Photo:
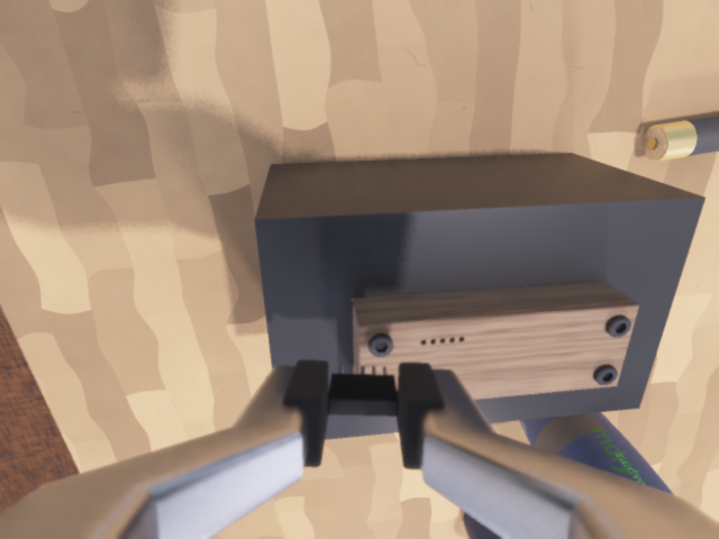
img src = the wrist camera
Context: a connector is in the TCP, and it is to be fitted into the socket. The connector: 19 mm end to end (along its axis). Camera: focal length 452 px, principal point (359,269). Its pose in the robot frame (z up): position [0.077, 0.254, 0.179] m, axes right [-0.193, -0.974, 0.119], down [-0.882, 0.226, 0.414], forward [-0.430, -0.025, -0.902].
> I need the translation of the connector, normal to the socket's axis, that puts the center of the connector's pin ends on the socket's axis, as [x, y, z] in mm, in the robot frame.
[-4.7, -21.5, 0.0]
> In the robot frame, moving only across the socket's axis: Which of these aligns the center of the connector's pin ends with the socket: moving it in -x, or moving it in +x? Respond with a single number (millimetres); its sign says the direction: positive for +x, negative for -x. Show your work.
Move right ≈ 20.7 mm, along [0.13, -0.99, 0.00]
Move away from the camera ≈ 7.5 mm, along [-0.99, -0.13, 0.00]
x: 20.7 × 0.13 + 7.5 × -0.99 = -4.7 mm
Answer: -4.7
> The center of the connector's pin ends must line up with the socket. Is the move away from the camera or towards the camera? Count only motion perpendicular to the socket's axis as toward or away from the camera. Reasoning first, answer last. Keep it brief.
Leading end at (363,367), socket at (442,341)
Gap along the axis ≈ 9.3 mm
Pushed straight in, it lands at (358,345)
Its miss has a component of 24.0 px towards the camera
Scale that way ≈ 3.21 px/mm
Offset = 24.0 / 3.21 = 7.5 mm
Answer: Away
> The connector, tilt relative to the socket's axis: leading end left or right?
Right
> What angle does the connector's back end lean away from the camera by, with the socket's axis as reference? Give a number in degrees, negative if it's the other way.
-15
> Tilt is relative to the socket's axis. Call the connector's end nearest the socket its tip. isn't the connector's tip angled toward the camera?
no
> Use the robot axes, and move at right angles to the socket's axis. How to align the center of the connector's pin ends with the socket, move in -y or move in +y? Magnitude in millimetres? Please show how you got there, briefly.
Move right ≈ 20.7 mm, along [0.13, -0.99, 0.00]
Move away from the camera ≈ 7.5 mm, along [-0.99, -0.13, 0.00]
y: 20.7 × -0.99 + 7.5 × -0.13 = -21.5 mm
Answer: 21.5 mm -y
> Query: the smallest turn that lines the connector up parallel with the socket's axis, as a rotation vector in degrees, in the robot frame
[4, -15, 0]
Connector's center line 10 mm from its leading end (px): (362,386)
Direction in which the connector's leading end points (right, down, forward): [0.01, -0.19, 0.98]
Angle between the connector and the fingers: 0 deg
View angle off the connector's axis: 23 deg
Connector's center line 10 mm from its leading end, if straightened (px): (368,396)
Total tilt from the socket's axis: 15 deg
